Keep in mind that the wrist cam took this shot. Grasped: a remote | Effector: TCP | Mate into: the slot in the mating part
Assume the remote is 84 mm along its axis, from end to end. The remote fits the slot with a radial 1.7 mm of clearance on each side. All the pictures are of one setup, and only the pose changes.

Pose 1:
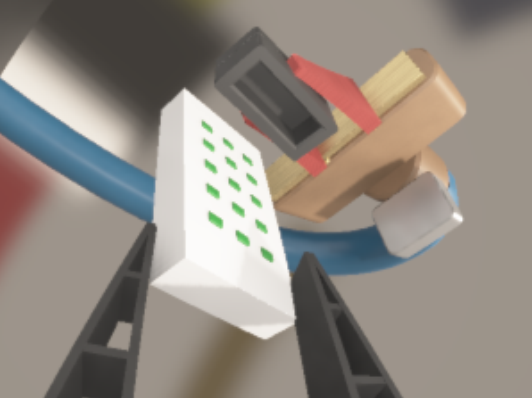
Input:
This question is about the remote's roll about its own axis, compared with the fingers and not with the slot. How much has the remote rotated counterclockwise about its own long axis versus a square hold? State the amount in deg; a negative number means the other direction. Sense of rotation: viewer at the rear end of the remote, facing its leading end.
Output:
-31
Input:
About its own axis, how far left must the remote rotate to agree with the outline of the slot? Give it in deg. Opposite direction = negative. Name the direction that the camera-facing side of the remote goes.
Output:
0
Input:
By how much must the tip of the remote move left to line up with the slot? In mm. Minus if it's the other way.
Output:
-30
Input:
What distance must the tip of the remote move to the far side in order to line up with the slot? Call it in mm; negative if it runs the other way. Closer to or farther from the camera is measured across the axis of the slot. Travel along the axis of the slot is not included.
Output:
8
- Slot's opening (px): (279, 107)
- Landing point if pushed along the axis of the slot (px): (214, 98)

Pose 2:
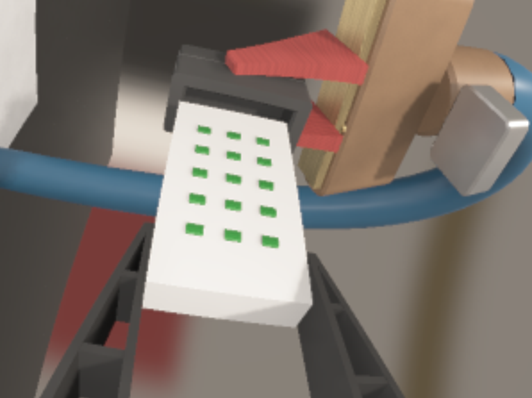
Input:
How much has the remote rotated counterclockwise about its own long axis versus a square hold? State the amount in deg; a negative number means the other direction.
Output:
2
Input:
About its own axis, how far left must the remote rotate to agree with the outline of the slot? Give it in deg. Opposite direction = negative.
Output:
0
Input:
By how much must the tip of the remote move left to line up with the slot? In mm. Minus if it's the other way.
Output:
-3
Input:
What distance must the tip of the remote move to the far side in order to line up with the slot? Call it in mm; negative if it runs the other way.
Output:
3
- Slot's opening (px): (236, 116)
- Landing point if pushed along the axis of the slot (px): (230, 110)

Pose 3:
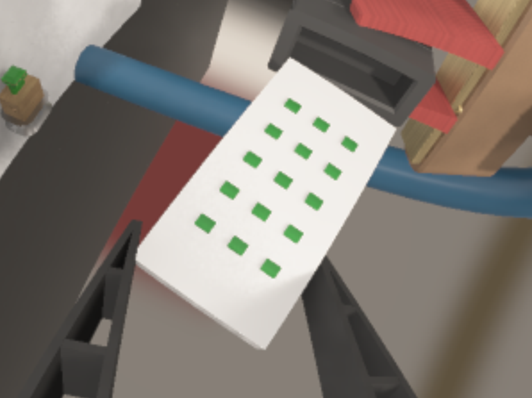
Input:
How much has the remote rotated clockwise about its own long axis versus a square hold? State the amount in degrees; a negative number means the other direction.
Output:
-7
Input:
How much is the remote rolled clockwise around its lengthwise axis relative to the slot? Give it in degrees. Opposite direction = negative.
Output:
0
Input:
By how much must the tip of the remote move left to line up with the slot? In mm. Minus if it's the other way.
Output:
-3
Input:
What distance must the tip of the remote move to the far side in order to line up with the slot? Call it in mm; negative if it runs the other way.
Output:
-1
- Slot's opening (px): (350, 71)
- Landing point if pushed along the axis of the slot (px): (342, 72)

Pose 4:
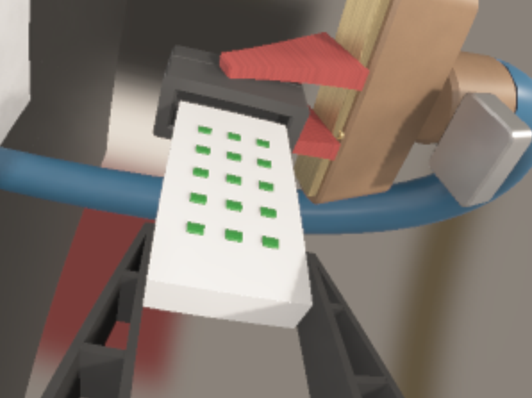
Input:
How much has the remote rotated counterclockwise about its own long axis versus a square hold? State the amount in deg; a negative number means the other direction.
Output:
0
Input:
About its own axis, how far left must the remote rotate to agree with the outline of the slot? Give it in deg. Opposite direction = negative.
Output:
0
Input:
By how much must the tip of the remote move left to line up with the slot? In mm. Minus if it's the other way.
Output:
0
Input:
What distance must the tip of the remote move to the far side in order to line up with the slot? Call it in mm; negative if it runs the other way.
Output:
0
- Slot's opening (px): (229, 122)
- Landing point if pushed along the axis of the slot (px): (229, 122)

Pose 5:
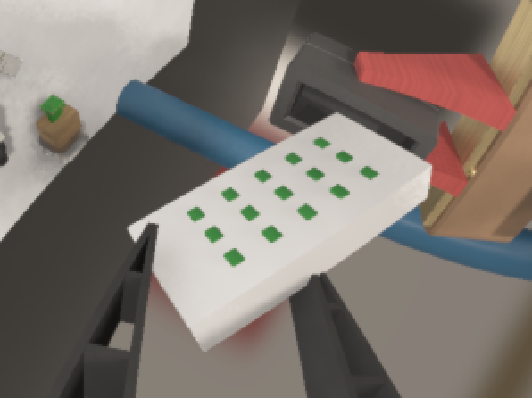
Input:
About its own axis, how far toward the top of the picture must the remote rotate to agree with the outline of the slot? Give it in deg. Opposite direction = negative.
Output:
-26
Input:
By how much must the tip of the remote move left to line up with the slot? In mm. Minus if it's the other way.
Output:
13
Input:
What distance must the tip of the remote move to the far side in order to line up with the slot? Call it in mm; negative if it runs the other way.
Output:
4
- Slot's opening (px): (350, 129)
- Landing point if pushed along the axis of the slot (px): (386, 131)

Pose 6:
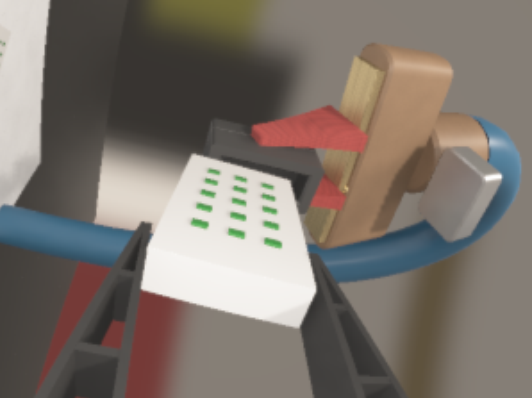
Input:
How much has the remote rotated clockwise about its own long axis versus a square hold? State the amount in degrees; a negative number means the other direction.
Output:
1
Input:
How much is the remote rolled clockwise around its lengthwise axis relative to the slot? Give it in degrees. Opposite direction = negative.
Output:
0
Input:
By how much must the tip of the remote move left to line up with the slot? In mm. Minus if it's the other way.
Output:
-11
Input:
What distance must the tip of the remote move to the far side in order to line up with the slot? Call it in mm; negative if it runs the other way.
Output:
20
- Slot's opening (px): (262, 181)
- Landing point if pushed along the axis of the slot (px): (234, 150)

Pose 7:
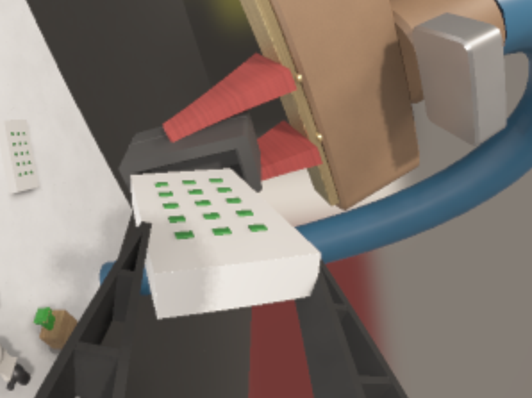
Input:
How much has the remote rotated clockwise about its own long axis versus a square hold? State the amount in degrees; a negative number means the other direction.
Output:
-13
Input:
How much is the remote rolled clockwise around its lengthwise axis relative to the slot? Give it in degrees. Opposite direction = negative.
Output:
19
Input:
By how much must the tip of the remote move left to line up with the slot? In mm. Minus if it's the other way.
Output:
-3
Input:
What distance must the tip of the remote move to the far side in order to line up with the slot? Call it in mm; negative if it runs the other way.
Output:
1
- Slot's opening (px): (189, 178)
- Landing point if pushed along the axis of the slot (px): (184, 175)

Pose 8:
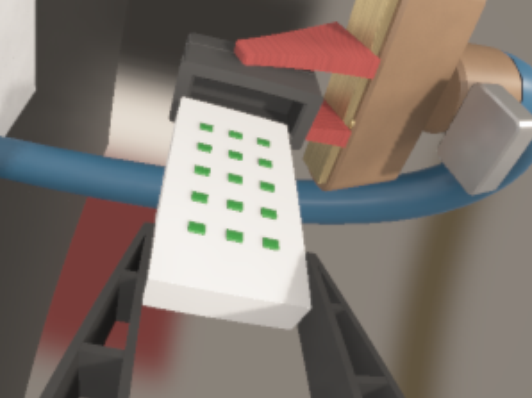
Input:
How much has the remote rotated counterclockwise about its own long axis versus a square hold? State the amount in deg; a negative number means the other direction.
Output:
-2
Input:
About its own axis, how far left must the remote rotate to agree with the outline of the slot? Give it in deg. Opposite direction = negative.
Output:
2
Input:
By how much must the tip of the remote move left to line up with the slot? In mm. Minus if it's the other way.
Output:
-6
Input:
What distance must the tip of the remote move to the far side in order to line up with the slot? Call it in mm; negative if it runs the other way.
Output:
-2
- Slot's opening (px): (245, 108)
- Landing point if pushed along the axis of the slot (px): (230, 111)
